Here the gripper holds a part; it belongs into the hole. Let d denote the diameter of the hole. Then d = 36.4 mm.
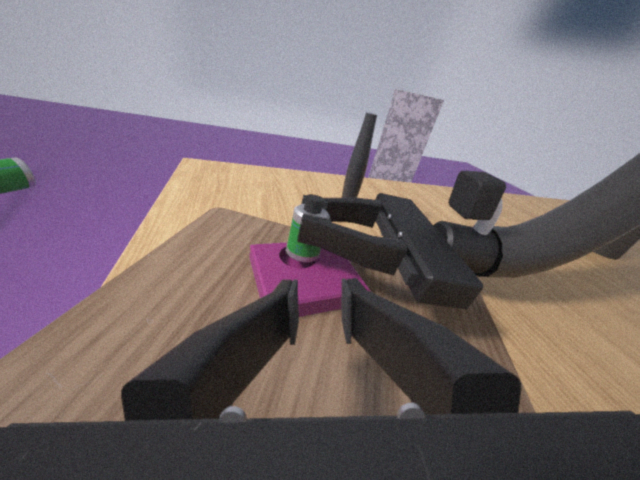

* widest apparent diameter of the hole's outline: 38 px
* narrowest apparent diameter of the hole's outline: 23 px
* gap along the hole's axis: 1.4 mm
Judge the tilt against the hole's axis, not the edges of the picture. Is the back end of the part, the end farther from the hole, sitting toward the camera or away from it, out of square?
Away from it
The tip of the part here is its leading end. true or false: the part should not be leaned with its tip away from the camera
false
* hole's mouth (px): (298,256)
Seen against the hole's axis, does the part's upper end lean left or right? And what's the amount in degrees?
right, 2 degrees
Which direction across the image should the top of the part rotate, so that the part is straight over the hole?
Left
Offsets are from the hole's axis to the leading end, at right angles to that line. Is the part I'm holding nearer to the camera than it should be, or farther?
It's farther than it should be.
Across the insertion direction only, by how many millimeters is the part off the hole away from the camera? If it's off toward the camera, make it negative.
+2.6 mm
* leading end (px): (302,254)
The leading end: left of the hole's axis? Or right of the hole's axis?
right
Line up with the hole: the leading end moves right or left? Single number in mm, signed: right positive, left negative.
-3.6
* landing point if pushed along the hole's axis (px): (302,255)
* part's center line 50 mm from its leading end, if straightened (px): (310,207)
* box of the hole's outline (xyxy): [279, 245, 316, 268]
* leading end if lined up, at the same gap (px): (298,254)
